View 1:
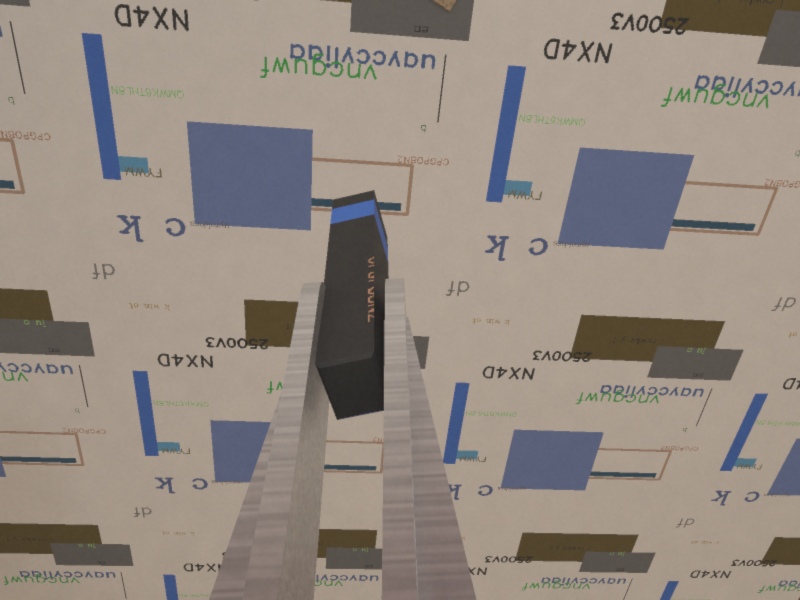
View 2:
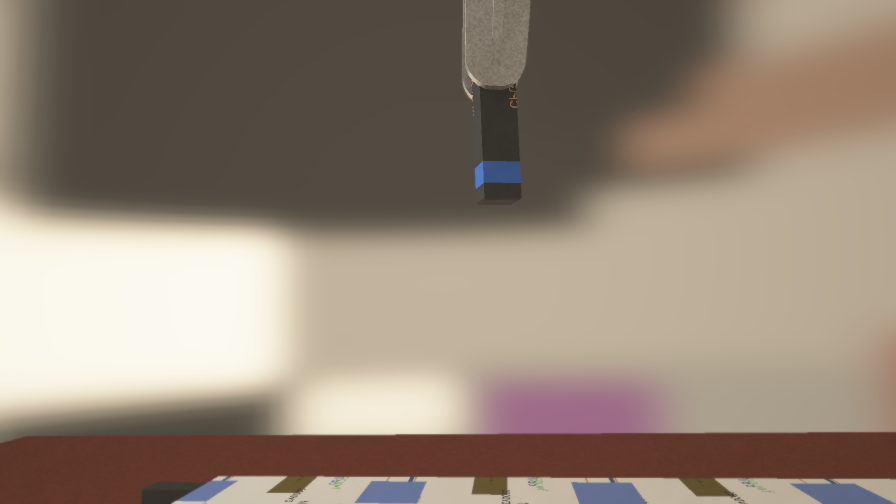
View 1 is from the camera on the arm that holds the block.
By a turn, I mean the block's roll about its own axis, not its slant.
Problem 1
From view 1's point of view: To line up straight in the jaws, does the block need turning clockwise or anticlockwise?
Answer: clockwise
